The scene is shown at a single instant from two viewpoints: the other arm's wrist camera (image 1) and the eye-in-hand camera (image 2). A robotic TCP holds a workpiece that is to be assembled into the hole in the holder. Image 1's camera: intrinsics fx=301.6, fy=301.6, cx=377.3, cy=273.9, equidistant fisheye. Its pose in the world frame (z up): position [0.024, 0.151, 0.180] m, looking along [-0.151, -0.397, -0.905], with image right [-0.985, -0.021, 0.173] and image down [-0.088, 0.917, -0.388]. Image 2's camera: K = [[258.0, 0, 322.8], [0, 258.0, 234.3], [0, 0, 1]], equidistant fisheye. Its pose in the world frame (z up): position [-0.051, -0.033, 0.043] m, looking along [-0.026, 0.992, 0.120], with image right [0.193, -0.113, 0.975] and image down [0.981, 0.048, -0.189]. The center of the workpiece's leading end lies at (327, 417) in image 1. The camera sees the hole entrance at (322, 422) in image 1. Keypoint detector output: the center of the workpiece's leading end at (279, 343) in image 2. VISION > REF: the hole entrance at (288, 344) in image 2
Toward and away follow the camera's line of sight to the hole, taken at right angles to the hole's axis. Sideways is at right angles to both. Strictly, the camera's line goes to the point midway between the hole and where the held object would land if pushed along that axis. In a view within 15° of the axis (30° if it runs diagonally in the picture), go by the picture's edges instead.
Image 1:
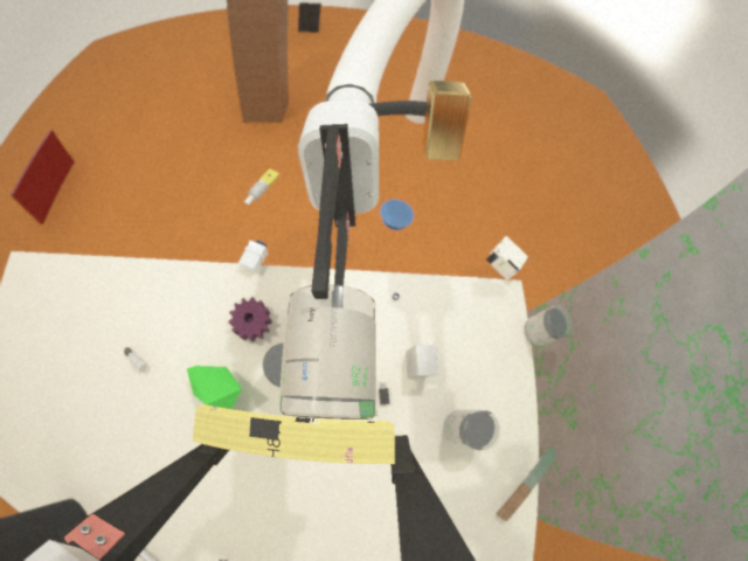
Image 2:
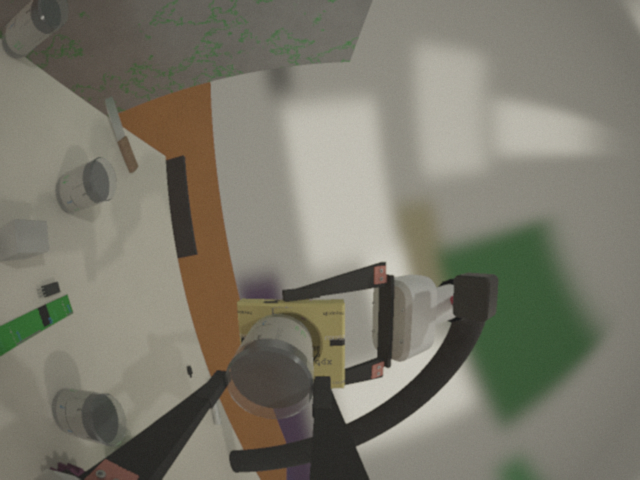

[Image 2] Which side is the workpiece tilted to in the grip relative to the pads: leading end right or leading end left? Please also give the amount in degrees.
left, 4 deg
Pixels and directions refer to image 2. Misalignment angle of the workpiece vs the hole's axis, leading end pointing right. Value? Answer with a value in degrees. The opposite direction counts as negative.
-4
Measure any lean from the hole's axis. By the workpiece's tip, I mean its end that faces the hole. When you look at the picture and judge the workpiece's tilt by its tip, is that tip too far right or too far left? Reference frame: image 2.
The tip is too far left.
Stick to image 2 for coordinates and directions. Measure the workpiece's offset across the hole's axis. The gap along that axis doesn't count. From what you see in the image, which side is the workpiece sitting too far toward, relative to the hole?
The left
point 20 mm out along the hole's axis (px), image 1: (323, 385)
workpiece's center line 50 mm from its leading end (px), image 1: (330, 328)
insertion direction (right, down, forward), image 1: [0.00, 0.86, -0.51]
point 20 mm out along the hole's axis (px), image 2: (284, 354)
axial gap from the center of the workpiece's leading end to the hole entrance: 3.0 mm
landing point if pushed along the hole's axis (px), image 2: (280, 341)
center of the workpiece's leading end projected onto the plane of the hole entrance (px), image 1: (327, 423)
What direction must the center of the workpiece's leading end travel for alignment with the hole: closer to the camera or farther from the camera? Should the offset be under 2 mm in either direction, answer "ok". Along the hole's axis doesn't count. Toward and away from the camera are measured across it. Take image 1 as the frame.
closer
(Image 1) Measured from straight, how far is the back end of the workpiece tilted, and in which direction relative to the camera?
4°, toward the camera
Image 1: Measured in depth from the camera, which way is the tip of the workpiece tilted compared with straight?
Away from the camera
